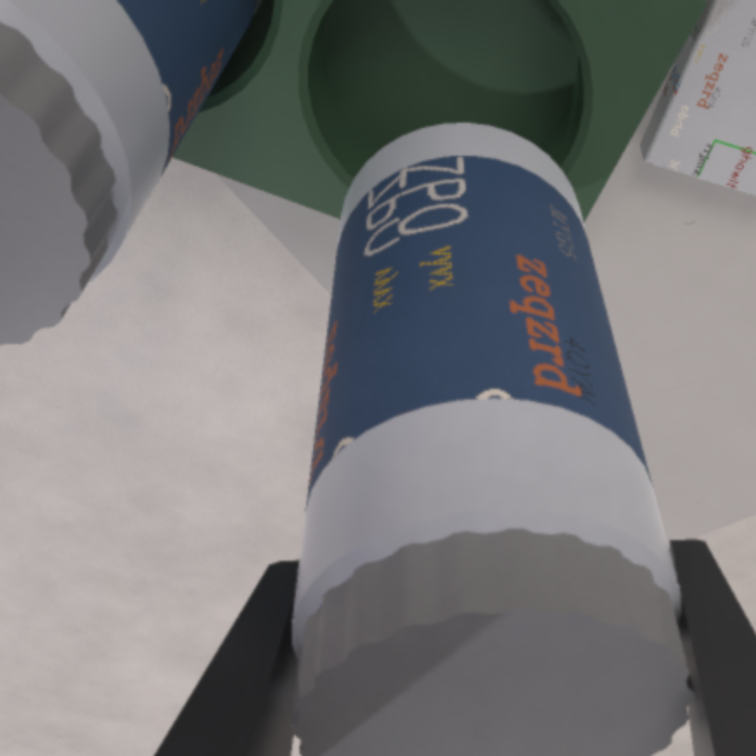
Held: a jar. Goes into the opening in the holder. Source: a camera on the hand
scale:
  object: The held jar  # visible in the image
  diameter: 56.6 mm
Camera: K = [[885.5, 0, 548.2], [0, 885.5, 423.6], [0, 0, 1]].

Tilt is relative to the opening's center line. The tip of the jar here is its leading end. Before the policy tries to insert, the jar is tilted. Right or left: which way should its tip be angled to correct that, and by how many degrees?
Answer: Right, 4 degrees

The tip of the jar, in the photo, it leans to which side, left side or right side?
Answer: left

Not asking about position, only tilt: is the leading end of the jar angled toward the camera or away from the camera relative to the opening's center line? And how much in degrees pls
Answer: away, 1 degree

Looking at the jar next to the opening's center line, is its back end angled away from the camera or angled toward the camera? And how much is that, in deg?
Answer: toward, 1 degree

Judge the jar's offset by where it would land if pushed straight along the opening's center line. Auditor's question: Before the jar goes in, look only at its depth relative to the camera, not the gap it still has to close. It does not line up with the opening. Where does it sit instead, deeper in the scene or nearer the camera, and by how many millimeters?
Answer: Deeper in the scene, 20.8 mm

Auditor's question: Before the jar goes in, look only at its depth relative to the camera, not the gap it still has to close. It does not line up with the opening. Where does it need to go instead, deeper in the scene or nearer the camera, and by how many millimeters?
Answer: Nearer the camera, 20.8 mm

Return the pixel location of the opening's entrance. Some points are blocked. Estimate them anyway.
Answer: (447, 102)

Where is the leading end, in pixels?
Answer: (462, 233)

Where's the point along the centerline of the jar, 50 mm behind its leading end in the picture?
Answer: (472, 367)

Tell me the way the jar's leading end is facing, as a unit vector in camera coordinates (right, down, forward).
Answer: [-0.11, -0.68, 0.72]

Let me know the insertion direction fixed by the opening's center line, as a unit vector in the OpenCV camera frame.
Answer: [-0.03, -0.69, 0.72]

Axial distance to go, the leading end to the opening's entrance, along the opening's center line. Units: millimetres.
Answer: 23.7 mm

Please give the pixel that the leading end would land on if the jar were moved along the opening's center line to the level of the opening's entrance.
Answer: (466, 184)

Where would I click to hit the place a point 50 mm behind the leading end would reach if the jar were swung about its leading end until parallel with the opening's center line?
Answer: (453, 369)
